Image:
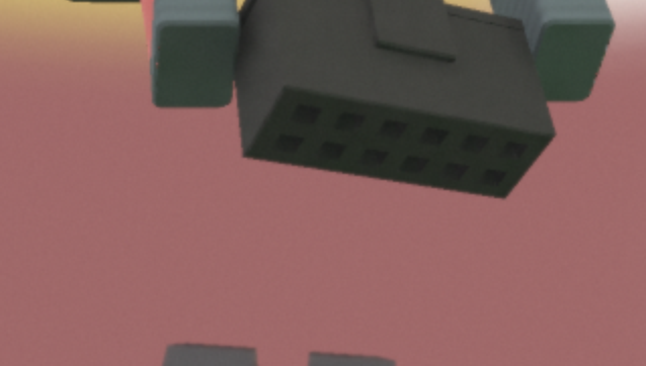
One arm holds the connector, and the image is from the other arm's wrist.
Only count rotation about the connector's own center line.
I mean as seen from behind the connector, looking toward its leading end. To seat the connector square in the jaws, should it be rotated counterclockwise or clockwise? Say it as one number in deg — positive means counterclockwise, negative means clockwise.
-16

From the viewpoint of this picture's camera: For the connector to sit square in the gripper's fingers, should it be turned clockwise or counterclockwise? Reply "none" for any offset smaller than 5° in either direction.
counterclockwise
